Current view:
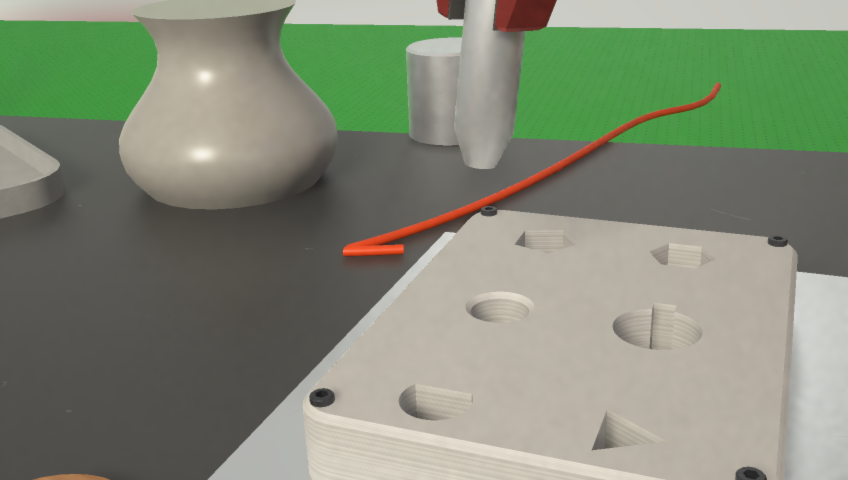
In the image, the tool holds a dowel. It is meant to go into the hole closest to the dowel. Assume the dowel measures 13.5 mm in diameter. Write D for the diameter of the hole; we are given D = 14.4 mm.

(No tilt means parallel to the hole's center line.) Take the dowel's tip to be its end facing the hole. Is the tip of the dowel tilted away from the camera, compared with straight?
No
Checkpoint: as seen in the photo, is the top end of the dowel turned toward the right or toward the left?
right
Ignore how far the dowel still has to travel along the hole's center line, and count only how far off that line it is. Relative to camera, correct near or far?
Far
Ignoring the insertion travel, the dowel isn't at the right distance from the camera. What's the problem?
It's too close to the camera.
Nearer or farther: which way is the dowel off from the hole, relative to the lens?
Nearer
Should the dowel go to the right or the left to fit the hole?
It should go to the right.
